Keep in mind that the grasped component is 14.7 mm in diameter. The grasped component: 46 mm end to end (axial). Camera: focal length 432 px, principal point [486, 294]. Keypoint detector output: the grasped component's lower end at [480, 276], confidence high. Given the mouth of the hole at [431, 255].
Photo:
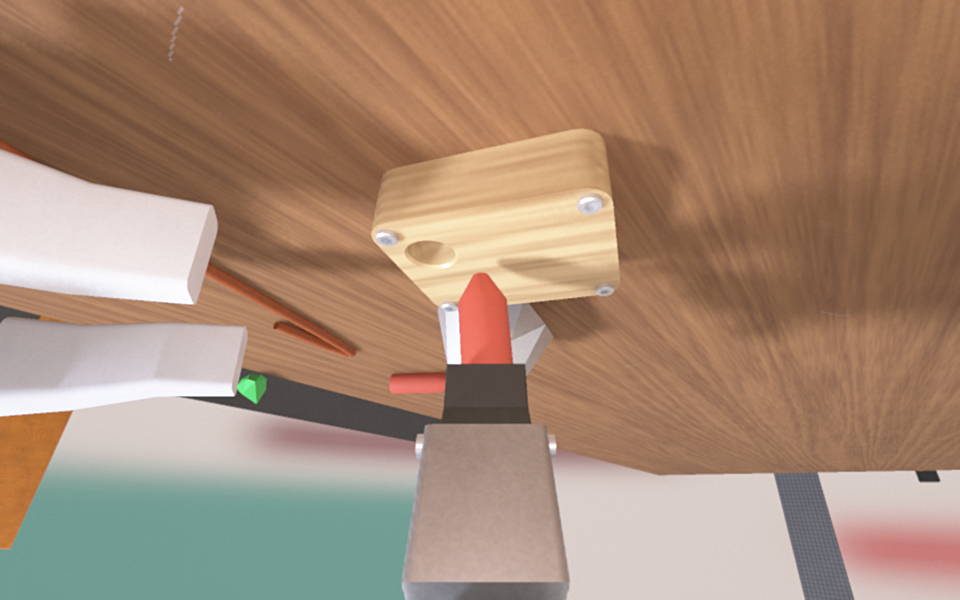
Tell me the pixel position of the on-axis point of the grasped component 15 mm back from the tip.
[483, 321]
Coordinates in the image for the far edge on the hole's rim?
[431, 267]
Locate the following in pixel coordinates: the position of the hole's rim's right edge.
[455, 257]
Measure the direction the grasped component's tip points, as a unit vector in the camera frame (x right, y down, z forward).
[-0.07, -0.90, 0.42]
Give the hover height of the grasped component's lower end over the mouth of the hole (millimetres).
6.6
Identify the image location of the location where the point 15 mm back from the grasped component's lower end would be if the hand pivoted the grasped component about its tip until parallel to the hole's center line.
[478, 321]
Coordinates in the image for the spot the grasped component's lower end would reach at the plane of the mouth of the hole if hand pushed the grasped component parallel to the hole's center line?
[481, 257]
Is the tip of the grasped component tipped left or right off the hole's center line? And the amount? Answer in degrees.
6 degrees left
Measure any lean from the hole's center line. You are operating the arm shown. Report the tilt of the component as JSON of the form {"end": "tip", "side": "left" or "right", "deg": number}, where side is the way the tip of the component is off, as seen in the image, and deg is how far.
{"end": "tip", "side": "left", "deg": 6}
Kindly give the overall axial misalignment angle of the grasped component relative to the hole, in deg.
6
